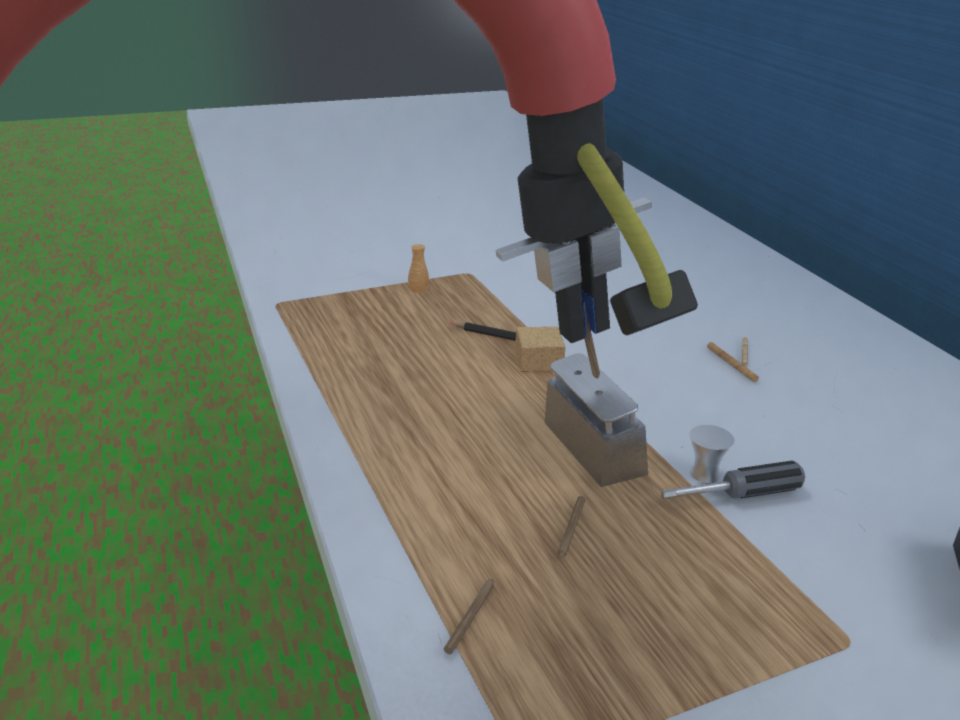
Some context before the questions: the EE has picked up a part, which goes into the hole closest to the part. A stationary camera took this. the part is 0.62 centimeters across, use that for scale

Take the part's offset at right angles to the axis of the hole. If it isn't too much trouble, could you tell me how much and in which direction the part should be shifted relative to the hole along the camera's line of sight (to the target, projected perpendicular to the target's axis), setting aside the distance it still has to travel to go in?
5 mm toward the camera

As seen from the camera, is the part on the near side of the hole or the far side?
far

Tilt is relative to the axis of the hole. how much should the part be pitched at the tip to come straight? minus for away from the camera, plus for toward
-3°

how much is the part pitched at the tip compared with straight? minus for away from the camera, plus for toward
+3°

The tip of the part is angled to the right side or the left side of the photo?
It is angled to the right side.

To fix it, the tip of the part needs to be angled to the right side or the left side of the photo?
It needs to be angled to the left side.
